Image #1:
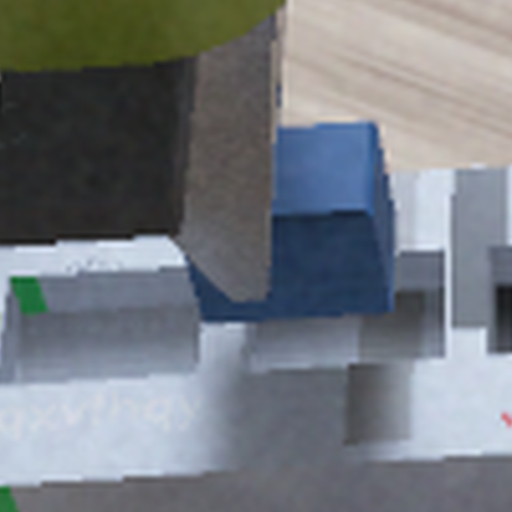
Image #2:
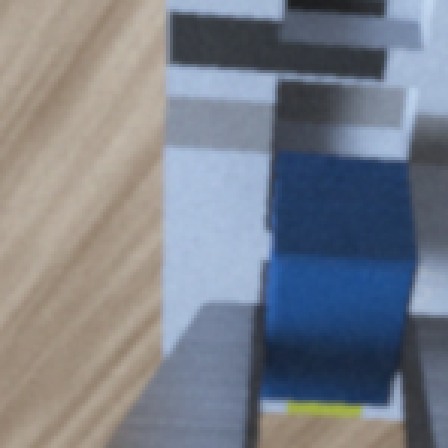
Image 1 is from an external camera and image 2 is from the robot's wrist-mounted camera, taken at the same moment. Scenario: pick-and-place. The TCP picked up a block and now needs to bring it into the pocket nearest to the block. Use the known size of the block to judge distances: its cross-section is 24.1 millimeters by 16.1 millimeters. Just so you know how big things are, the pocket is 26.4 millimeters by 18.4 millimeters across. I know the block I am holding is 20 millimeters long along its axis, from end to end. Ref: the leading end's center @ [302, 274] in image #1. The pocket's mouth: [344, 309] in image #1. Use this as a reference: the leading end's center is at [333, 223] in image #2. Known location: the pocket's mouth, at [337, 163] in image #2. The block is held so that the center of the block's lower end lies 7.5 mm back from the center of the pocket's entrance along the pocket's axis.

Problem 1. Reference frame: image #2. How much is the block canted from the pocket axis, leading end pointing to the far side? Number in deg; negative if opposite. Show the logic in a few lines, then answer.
If it were straight, the block would be seen about 41° from end-on
It's seen about 41° from end-on
Its tail end leans 41 - 41 = 0°
Answer: 0
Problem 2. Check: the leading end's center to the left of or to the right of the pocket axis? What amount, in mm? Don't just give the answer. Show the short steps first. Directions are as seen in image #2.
Leading end at [333, 223], pocket at [337, 163]
Gap along the axis ≈ 7.5 mm
Pushed straight in, it lands at [332, 188]
Its miss has a component of 5.4 px left
Scale that way ≈ 7.27 px/mm
Offset = 5.4 / 7.27 = 0.7 mm
Answer: 0.7 mm left
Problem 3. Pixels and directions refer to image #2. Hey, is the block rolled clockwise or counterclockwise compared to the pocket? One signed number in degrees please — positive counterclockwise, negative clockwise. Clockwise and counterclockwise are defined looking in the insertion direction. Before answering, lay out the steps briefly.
Across its leading end, its midline runs from [278, 220] to [387, 227]
Matched to the pocket, that would run from [278, 220] to [387, 227]
So it's rolled about 0°
Answer: 0
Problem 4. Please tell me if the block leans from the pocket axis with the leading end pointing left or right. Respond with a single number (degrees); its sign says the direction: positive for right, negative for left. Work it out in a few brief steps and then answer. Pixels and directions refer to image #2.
Leading end at [333, 223]
20 mm back along its center line: [335, 338]
If it were straight, that would be at [335, 338]
The difference has a component of 0.0 px left
At about 8.62 px/mm, that's 0.0 / 8.62 = 0.0 mm
Its tail end leans asin(0.0 / 20) = 0° that way
Answer: 0
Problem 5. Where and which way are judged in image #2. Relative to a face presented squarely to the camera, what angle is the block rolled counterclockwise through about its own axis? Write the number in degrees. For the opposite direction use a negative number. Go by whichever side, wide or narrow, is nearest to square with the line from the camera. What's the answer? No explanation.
-6
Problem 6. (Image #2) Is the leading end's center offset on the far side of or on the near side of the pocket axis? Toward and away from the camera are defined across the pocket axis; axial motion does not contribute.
Far side
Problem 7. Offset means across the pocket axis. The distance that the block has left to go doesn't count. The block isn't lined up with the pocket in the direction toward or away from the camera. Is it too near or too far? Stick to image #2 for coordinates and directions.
Too far
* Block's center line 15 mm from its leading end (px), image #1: [283, 198]
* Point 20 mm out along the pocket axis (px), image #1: [321, 210]
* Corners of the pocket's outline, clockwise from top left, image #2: [276, 77], [418, 88], [392, 240], [264, 232]
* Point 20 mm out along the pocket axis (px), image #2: [340, 265]
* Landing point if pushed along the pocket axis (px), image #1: [311, 310]
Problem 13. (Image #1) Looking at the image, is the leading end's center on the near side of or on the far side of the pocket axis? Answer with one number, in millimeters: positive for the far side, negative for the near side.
1.2
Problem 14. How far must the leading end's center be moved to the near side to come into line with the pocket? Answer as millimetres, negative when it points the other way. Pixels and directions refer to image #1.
1.2
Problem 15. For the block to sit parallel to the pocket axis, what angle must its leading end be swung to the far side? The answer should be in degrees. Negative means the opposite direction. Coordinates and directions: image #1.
0
